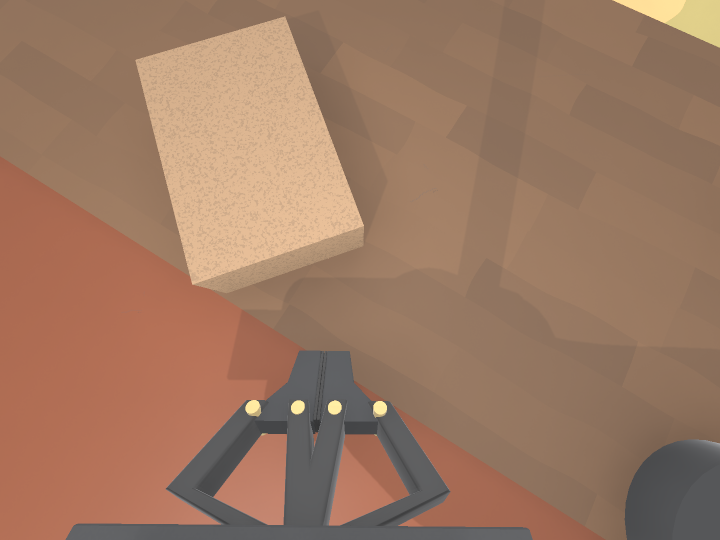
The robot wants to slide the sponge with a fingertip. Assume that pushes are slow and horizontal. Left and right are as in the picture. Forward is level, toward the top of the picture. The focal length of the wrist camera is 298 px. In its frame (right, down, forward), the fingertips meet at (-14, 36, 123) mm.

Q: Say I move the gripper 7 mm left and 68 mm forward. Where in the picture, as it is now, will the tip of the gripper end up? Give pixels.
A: (312, 203)

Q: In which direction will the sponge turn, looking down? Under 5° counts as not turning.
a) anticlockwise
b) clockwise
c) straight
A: a

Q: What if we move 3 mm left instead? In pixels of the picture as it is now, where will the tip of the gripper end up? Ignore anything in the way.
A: (317, 358)

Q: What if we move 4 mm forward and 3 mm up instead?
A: (324, 348)

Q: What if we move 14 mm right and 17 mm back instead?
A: (360, 402)
